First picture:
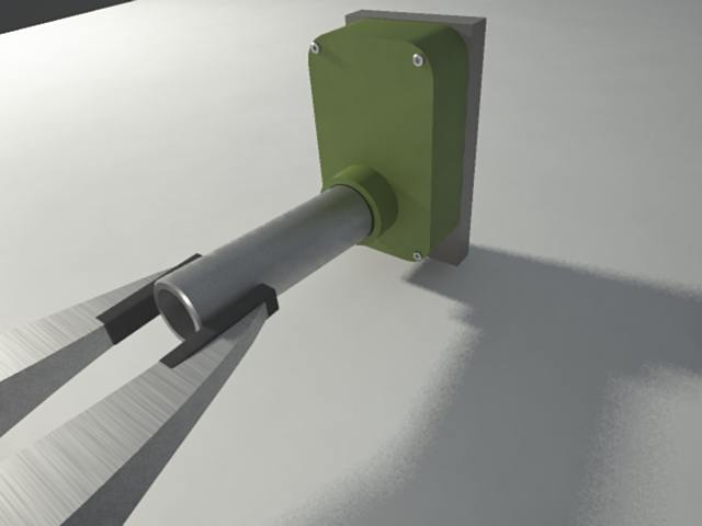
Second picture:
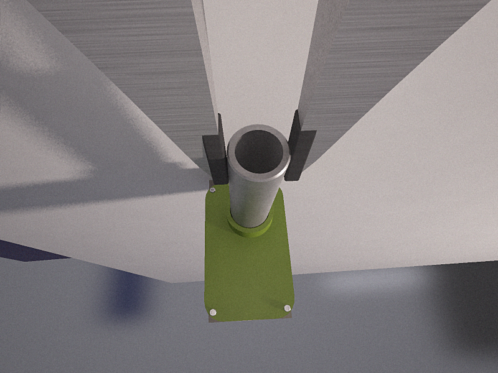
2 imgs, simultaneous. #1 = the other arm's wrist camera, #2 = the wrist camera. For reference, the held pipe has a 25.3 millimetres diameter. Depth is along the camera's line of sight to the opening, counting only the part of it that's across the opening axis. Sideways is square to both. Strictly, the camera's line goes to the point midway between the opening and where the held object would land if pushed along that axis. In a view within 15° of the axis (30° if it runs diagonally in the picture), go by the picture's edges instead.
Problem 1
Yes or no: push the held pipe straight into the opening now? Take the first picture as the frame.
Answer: No. Tilt the held pipe's rear end 4° toward the bottom of the picture, pivoting on its tip. Then guide it straight in.
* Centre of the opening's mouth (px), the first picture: (349, 212)
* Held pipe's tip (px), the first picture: (347, 213)
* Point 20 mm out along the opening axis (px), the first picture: (319, 235)
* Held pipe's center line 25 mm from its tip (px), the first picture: (307, 237)
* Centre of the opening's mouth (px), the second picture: (249, 209)
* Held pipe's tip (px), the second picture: (249, 208)
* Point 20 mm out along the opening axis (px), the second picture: (249, 198)
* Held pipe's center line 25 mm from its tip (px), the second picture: (251, 197)
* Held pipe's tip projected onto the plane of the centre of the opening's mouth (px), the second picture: (249, 209)
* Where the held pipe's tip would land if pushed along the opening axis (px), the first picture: (349, 212)
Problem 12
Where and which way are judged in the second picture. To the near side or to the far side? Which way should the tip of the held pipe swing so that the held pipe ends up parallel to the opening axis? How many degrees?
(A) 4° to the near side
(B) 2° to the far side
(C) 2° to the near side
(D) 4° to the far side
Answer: A
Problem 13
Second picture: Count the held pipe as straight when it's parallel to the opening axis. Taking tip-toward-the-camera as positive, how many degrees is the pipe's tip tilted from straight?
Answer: -4 degrees
